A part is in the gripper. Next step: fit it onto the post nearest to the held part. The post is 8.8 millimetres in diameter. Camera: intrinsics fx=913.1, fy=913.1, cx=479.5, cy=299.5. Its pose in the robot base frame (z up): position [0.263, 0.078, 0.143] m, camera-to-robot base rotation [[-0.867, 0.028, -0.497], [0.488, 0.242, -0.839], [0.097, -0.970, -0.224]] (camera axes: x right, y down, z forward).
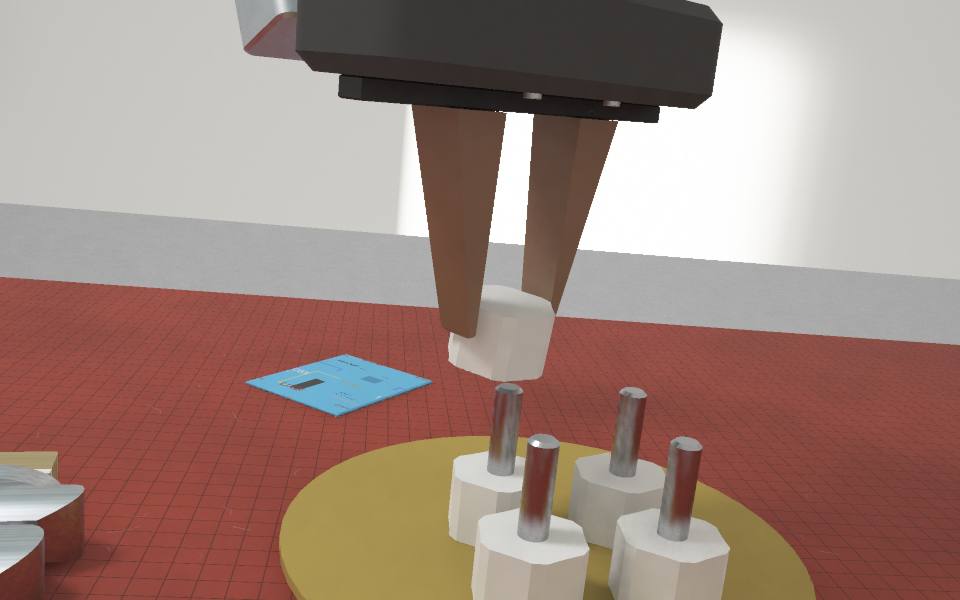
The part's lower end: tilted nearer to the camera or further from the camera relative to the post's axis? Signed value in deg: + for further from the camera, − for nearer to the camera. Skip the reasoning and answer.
4
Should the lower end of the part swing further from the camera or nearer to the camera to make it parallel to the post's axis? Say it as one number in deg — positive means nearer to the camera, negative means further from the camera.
4
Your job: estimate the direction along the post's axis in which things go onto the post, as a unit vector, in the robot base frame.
[0.00, 0.00, -1.00]
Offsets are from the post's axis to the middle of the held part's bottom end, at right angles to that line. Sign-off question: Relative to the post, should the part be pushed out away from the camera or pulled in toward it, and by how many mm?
In toward the camera, 5.5 mm
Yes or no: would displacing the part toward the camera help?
Yes
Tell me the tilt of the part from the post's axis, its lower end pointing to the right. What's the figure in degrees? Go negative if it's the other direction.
-5
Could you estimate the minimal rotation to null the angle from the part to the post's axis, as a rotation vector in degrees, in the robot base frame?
[6, 2, 0]
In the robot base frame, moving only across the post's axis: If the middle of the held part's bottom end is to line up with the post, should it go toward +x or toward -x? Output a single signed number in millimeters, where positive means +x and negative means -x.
-1.9
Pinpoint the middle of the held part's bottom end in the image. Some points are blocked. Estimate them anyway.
[494, 361]
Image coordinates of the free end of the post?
[509, 386]
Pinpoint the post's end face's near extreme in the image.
[509, 389]
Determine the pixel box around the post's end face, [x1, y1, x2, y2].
[499, 383, 519, 389]
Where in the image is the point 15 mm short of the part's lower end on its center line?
[503, 317]
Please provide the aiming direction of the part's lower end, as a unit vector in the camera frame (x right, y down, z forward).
[-0.18, 0.94, 0.30]
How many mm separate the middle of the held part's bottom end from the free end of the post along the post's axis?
5.8 mm
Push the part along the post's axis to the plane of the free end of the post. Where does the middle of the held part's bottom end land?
[492, 379]
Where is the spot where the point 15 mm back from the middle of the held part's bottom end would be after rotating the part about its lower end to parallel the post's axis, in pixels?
[498, 316]
